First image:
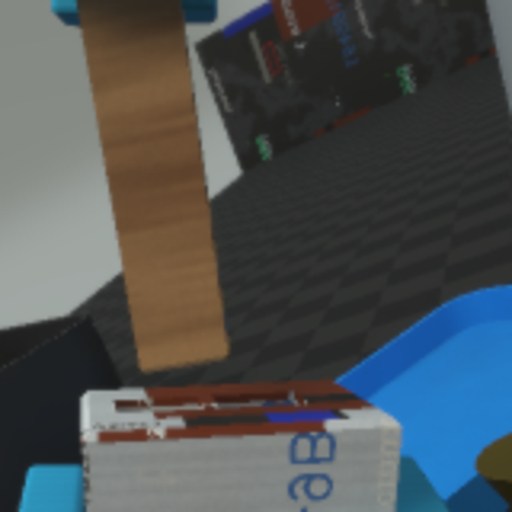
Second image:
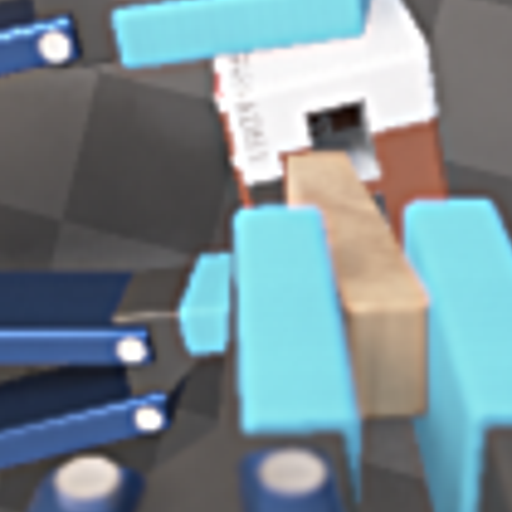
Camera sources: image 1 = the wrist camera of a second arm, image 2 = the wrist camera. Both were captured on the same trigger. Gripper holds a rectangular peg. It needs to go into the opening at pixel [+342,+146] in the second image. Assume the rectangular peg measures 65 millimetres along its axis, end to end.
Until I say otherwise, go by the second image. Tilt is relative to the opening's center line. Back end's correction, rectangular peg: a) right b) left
b
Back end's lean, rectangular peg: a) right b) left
a
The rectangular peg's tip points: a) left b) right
a
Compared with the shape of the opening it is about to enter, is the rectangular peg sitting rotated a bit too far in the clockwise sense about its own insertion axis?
Yes
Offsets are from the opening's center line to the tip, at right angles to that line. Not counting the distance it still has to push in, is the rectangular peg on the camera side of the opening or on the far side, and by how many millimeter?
On the far side, 3 mm.
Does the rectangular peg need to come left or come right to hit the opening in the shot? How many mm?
Right, 5 mm
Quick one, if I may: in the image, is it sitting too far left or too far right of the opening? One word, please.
left
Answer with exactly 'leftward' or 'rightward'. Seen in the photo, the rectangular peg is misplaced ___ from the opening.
leftward
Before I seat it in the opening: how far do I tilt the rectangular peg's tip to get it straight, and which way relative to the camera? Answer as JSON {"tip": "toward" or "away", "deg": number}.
{"tip": "toward", "deg": 7.9}
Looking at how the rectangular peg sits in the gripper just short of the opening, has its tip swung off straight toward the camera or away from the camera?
Its tip has swung 7.9° away from the camera.
